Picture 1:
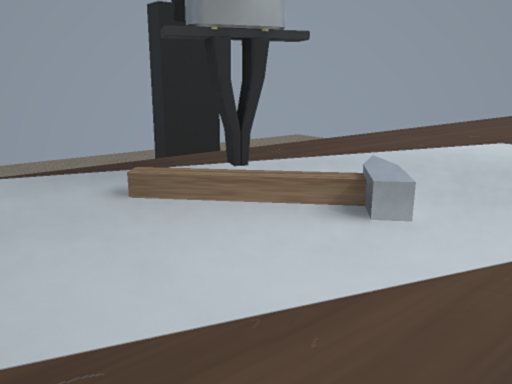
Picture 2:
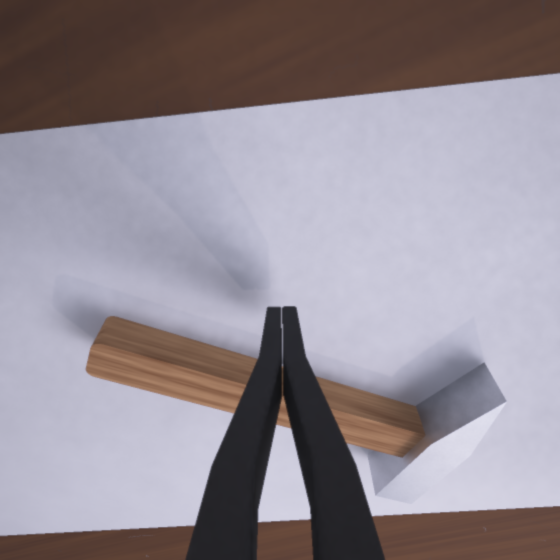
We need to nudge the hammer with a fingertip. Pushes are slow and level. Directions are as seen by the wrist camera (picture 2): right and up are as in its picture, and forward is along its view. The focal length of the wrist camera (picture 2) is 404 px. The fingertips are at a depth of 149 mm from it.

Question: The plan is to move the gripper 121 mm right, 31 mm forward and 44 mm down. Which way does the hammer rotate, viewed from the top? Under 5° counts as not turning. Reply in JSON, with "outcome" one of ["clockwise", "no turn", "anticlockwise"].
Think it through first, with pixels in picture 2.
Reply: The push goes from (282, 328) to (553, 418).
In picture 2, it goes mostly right.
The center of mass is at (410, 440). Projected to the push's height, it's at (412, 446).
The push's line passes above the center of mass.
Pushing right, above the center of mass, turns it clockwise.
Answer: {"outcome": "clockwise"}

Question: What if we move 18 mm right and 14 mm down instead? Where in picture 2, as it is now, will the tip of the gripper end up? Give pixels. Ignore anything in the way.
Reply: (329, 366)

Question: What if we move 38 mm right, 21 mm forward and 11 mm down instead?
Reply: (372, 347)

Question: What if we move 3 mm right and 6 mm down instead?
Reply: (291, 344)
